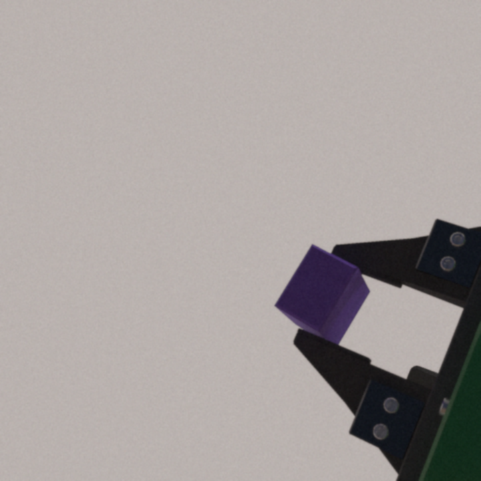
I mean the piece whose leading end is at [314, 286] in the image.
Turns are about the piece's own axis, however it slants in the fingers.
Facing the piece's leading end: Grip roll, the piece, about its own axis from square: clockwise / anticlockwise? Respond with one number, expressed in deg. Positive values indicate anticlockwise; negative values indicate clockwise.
-8
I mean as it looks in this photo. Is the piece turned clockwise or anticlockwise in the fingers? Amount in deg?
Clockwise, 8°
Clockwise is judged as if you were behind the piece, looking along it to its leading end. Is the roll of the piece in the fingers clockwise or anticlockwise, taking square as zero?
Anticlockwise
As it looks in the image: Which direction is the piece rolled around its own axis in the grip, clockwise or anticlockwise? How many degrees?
Clockwise, 8°
